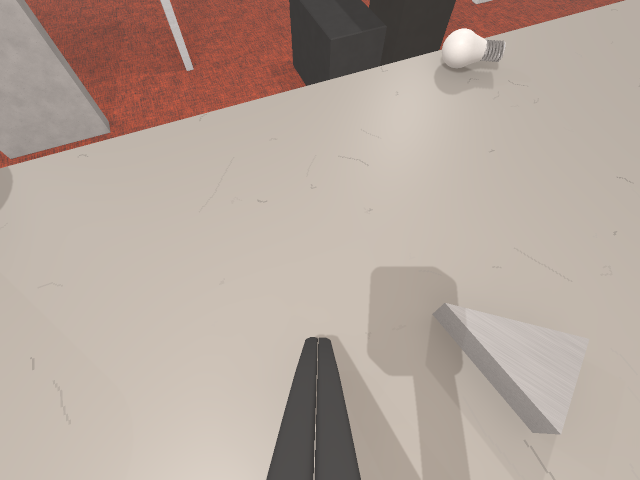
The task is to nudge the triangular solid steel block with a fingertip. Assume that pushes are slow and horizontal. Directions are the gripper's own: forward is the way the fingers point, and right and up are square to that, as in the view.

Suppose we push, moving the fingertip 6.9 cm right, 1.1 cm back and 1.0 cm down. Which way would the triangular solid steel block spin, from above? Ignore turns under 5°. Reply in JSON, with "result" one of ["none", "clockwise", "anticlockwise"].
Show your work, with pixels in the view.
The push goes from (317, 343) to (521, 394).
In the view, it goes mostly right.
The center of mass is at (517, 358).
The push's line passes below the center of mass.
Pushing right, below the center of mass, turns it counterclockwise.
Answer: {"result": "anticlockwise"}

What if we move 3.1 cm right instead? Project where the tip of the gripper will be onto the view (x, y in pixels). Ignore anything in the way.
(403, 345)

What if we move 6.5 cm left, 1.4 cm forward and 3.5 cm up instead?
(145, 233)
